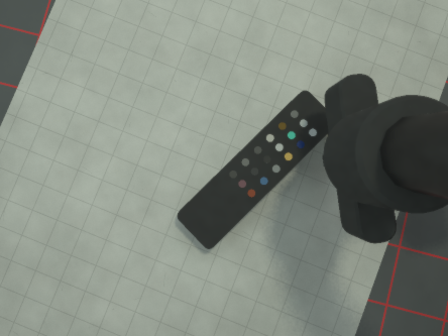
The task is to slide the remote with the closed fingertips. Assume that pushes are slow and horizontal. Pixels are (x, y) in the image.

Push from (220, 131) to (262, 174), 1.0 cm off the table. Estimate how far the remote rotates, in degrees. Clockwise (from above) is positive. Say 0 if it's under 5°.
0
